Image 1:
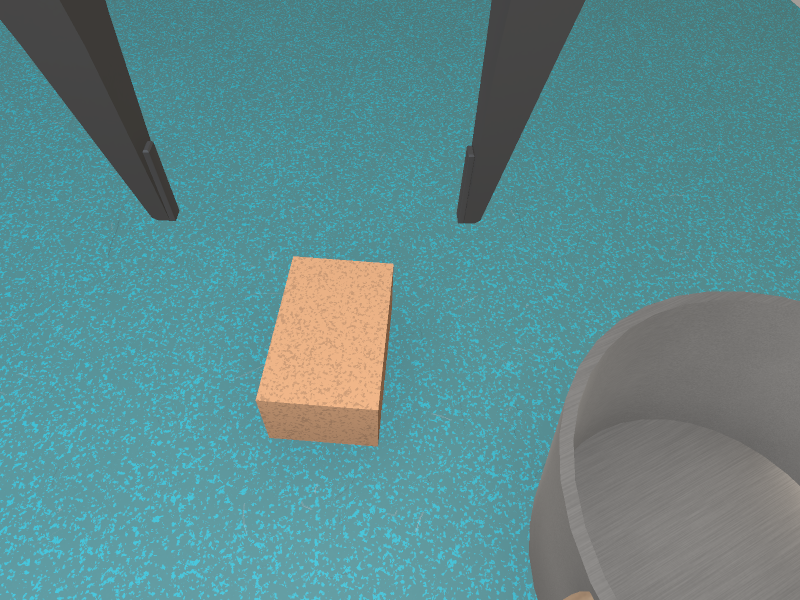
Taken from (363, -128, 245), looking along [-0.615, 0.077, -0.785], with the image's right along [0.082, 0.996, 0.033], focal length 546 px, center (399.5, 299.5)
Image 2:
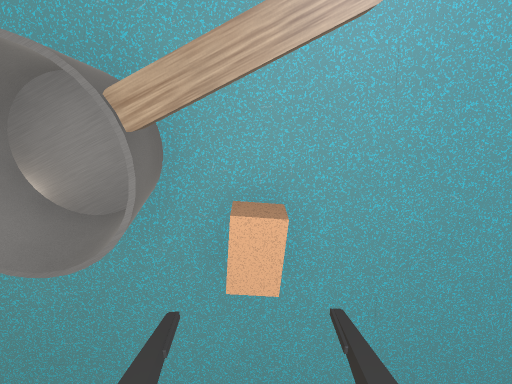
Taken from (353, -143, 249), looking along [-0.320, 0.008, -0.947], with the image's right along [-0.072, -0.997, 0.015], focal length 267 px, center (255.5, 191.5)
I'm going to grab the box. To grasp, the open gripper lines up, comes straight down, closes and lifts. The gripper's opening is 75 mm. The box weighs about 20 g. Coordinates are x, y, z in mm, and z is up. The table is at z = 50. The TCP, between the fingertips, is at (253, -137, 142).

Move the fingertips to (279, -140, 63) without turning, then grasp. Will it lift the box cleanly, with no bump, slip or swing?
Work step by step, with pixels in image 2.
Open fingertips: (204, 206) and (304, 204)
Their height above the table: 13 mm
Way in: clear.
The fingers overlap it by 17 mm from their tips.
They meet a corner or a slope.
That's too steep for friction to hold.
Answer: No.
